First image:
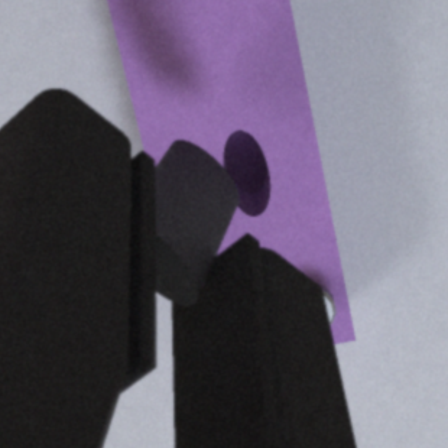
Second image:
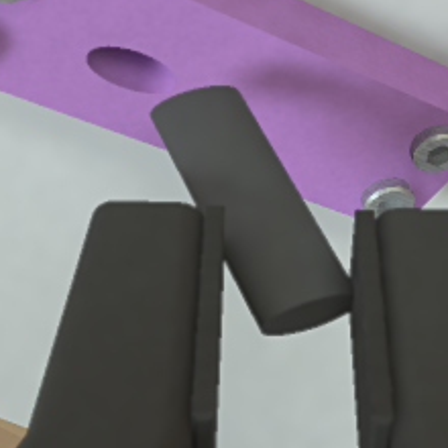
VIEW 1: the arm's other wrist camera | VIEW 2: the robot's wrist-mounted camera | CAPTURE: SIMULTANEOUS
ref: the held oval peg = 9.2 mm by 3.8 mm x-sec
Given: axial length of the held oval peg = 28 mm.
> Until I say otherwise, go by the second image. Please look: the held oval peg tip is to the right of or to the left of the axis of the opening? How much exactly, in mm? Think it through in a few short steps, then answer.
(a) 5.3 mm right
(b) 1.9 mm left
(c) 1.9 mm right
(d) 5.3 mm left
Tip at (195, 103), opening at (132, 70)
Gap along the axis ≈ 7.0 mm
Pushed straight in, it lands at (184, 56)
Its miss has a component of 53.7 px to the right
Scale that way ≈ 10.05 px/mm
Offset = 53.7 / 10.05 = 5.3 mm
Answer: a
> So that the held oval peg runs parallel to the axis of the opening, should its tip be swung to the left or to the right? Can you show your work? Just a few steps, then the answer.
Tip at (195, 103)
20 mm back along its center line: (274, 247)
If it were straight, that would be at (231, 259)
The difference has a component of 44.4 px to the right
At about 11.51 px/mm, that's 44.4 / 11.51 = 3.9 mm
Its tail end leans asin(3.9 / 20) = 11° that way, so its tip points to the left
Answer: right
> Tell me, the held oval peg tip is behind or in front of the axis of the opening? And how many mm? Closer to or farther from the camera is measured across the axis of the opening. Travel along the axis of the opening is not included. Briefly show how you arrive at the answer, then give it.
The second image: tip at (195, 103), opening at (132, 70)
The first image: tip at (205, 174), opening at (247, 174)
Let g be the gap along the axis, d the offset away from the second image's camera, and s the offset to the right in the second image
s ≈ 5.3 mm
In the second image it looks 4.2 mm out along the axis: 0.66 g + 0.75 d - 0.02 s = 4.2
In the first image it looks -0.4 mm out along the axis: 0.38 g - 0.68 d - 0.63 s = -0.4
Solving: g = 7.0 mm, d = -0.4 mm
Answer: in front, 0.4 mm
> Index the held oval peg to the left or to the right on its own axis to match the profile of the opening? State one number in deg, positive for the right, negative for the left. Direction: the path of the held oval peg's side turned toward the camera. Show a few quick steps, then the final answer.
Across its tip, its midline runs from (150, 114) to (238, 93)
Matched to the opening, that would run from (157, 93) to (231, 114)
So it's rolled about 33° to the left
Answer: 33
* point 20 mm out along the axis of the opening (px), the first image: (254, 254)
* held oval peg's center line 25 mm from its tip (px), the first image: (162, 251)
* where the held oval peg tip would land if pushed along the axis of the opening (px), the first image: (204, 149)
